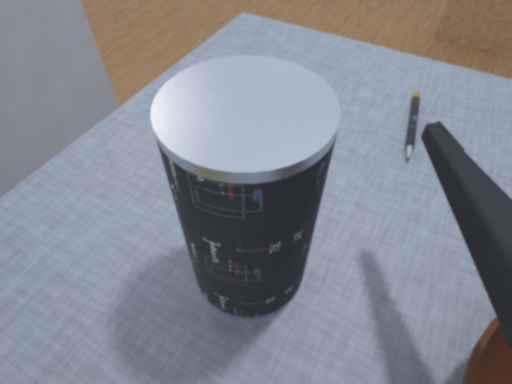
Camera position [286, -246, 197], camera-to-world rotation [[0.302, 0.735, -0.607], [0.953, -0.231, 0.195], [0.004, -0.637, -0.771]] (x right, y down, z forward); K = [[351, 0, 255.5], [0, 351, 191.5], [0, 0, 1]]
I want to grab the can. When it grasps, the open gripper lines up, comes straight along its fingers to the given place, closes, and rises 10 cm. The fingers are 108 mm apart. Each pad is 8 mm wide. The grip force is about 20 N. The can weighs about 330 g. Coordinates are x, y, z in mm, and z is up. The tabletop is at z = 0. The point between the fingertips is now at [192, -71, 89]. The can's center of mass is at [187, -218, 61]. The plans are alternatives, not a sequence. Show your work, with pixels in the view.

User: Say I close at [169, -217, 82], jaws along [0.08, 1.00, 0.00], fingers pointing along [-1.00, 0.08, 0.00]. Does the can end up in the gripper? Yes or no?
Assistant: Open fingertips: [119, 170] and [344, 135]
Their height above the table: 82 mm
Way in: clear.
The fingers overlap it by 51 mm from their tips.
Width at the pads: 65 mm
Once gripped, the pads press on it head-on.
Weight: about 330 g
Center of mass: [248, 208]
The pads can hold that.
Answer: Yes

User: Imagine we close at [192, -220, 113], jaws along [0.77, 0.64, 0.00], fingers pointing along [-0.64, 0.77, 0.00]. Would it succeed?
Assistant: Open fingertips: [136, 86] and [389, 194]
Their height above the table: 113 mm
Way in: clear.
The fingers overlap it by 29 mm from their tips.
Width at the pads: 64 mm
Once gripped, the pads press on it about 10° from head-on.
Weight: about 330 g
Center of mass: [248, 208]
The pads can hold that.
Answer: Yes
